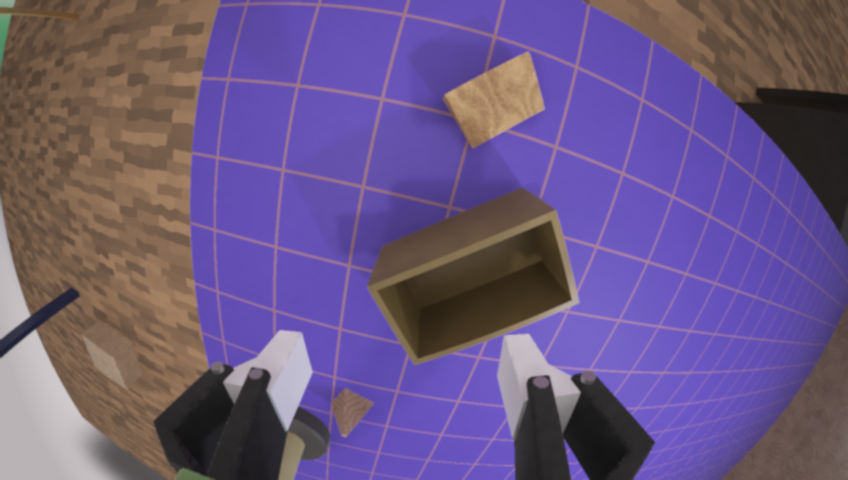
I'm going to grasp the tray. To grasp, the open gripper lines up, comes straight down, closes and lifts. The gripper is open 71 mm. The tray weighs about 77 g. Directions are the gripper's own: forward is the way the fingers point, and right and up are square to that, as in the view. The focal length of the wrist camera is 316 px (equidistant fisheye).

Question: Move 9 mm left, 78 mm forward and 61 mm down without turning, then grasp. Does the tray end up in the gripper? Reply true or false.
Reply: false

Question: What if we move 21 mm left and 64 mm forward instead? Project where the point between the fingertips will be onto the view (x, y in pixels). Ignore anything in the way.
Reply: (371, 278)

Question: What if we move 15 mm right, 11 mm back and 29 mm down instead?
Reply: (441, 430)
